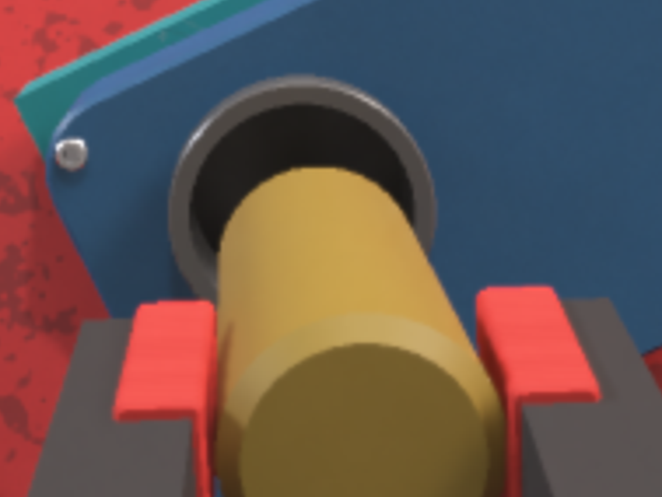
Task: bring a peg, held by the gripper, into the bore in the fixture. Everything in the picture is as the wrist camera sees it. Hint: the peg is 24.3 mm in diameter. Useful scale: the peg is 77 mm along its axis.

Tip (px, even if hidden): [317, 261]
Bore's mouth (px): [302, 216]
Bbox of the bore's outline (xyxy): [189, 104, 415, 326]
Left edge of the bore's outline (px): [188, 217]
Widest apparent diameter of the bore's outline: 227 px
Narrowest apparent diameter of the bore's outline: 221 px
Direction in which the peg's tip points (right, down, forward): [-0.03, -0.24, 0.97]
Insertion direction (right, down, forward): [-0.03, -0.23, 0.97]
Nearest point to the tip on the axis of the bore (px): [307, 238]
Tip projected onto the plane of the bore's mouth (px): [311, 238]

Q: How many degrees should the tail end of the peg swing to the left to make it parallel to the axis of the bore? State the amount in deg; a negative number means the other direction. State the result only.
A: 0

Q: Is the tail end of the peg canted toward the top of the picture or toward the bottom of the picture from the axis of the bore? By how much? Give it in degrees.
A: 0 deg

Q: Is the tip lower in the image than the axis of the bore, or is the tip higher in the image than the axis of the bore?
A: Lower

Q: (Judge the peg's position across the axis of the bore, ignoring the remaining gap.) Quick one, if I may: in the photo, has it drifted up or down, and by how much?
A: Down, 2.9 mm
